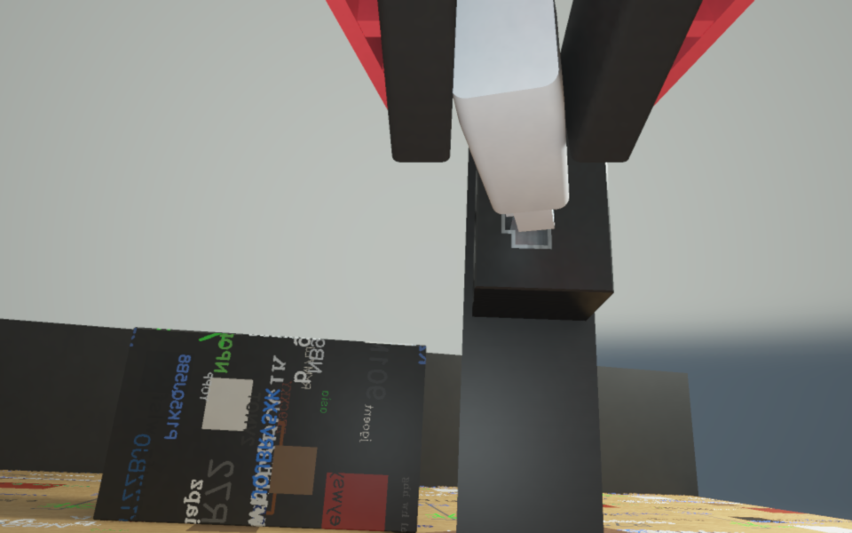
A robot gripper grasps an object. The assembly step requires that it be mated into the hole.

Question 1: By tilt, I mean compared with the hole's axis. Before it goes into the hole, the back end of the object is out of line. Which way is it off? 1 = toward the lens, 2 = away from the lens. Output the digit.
1

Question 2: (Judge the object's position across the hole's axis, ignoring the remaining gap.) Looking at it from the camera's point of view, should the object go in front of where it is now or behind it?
behind

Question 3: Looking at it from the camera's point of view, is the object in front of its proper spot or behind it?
front

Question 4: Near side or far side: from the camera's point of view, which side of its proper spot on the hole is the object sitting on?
Near side

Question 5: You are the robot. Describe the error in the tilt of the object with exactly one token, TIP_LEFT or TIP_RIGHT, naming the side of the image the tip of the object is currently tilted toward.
TIP_RIGHT

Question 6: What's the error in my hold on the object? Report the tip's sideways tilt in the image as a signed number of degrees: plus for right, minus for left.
10°

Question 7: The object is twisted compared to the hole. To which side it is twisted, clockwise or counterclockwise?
Counterclockwise

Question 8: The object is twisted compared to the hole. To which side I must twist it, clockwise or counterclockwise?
Clockwise
